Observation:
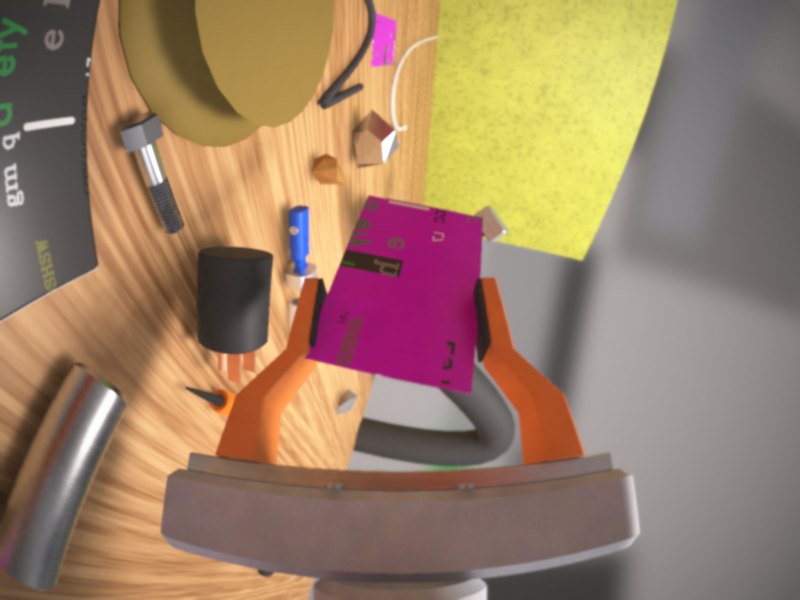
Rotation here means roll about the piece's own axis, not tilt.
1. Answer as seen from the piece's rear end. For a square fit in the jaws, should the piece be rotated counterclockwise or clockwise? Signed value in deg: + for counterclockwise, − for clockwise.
5

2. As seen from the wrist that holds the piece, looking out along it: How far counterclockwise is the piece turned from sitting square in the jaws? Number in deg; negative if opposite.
-5
